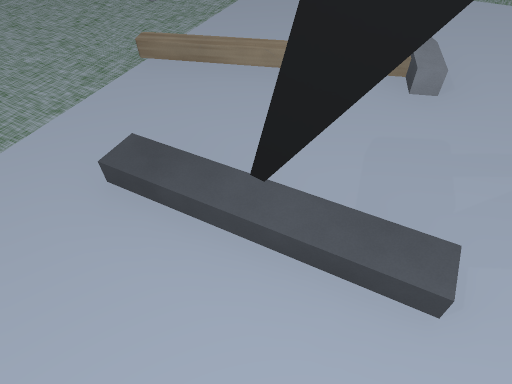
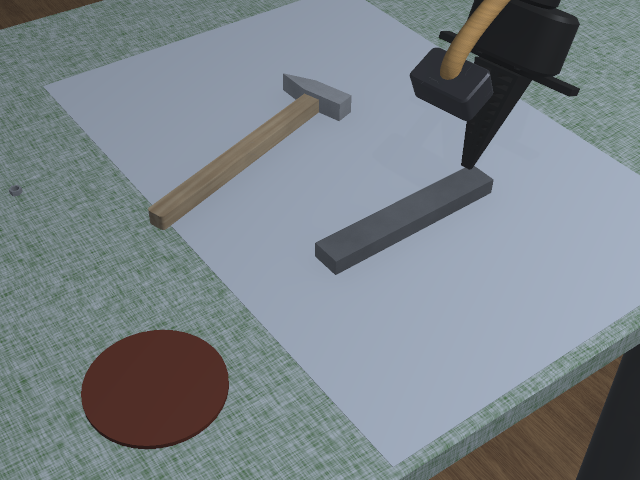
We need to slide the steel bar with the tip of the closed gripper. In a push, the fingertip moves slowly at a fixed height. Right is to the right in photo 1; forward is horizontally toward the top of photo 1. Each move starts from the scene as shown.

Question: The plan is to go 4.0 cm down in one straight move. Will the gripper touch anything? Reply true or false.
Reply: false

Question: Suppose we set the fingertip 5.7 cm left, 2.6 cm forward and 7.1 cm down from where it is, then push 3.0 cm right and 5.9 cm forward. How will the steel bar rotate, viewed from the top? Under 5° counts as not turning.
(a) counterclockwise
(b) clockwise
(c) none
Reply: b

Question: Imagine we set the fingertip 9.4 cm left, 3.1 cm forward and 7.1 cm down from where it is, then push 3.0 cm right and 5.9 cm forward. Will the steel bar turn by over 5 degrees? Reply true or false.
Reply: true
